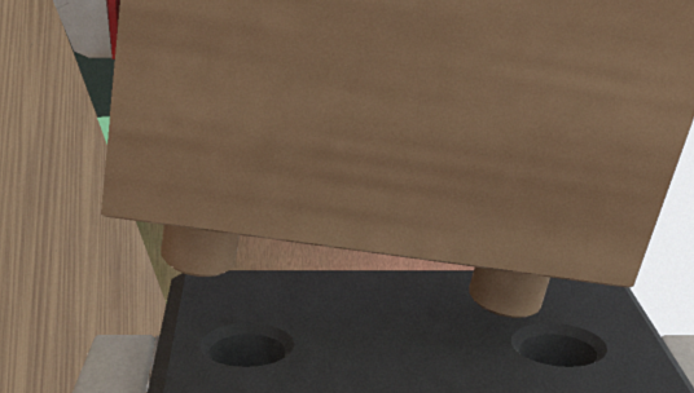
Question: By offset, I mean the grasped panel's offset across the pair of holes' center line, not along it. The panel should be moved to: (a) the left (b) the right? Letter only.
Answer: b
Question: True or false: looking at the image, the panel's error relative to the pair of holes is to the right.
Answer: False
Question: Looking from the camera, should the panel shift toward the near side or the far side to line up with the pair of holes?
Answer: Near side
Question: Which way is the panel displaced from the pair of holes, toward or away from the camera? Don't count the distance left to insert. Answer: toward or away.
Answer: away
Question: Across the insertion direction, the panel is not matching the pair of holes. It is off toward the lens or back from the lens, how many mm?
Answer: Back from the lens, 2.6 mm.
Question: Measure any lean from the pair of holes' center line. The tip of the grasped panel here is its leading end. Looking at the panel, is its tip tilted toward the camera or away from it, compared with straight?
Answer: away
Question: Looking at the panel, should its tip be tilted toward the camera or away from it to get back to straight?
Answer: toward
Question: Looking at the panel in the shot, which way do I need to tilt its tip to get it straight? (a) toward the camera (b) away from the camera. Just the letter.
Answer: a
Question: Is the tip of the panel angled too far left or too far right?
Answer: Too far left
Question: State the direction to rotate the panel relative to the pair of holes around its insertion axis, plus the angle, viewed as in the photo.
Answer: clockwise, 2°
